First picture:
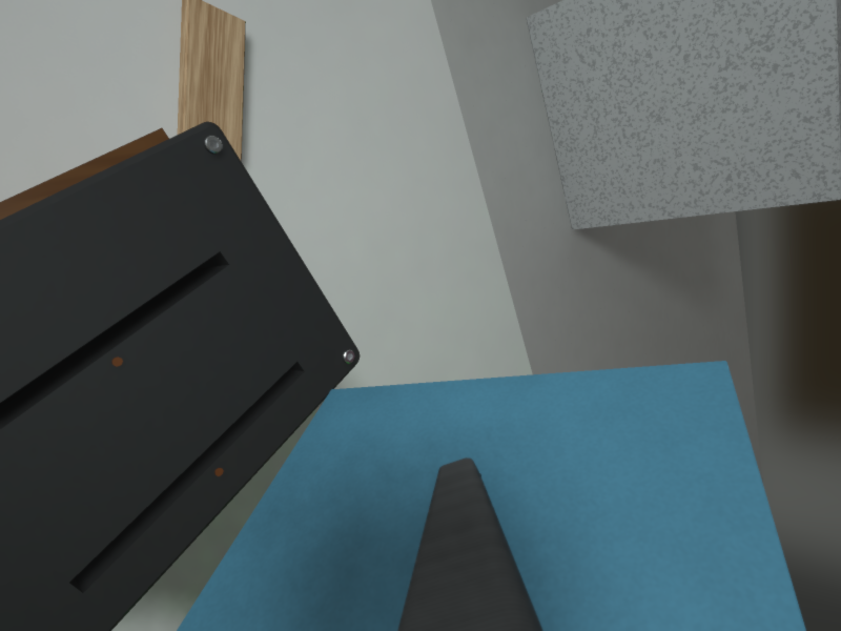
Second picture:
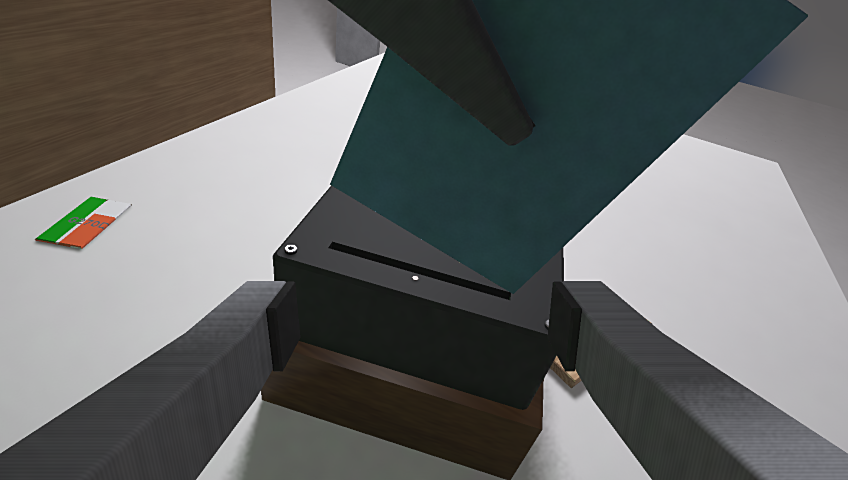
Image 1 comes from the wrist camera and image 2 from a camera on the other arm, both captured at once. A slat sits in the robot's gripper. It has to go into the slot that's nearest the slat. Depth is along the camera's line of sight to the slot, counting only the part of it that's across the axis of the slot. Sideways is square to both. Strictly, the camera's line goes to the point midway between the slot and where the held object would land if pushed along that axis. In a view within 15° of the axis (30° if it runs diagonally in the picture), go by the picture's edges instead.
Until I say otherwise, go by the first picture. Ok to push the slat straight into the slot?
No. Swing the slat's back end 16° toward the bottom of the picture and 9° nearer to the camera, pivoting on its leading end. Twist it 2° anticlockwise, as seen from its back end. Shift the slat 1.3 mm toward the top of the picture and 7.3 mm nearer to the camera. Then guide it straight in.
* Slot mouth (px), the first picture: [207, 459]
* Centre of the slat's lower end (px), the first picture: [268, 498]
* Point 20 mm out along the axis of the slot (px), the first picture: [245, 479]
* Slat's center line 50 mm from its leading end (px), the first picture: [474, 510]
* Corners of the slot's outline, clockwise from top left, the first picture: [69, 582], [297, 361], [304, 371], [83, 593]
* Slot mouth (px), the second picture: [418, 270]
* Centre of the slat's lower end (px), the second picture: [424, 237]
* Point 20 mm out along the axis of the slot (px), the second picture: [427, 226]
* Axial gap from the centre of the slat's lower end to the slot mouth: 20.8 mm
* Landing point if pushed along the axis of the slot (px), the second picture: [415, 284]
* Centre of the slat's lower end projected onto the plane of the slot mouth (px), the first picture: [226, 476]

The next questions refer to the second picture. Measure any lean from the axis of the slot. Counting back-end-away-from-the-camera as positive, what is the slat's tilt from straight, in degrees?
-6 degrees
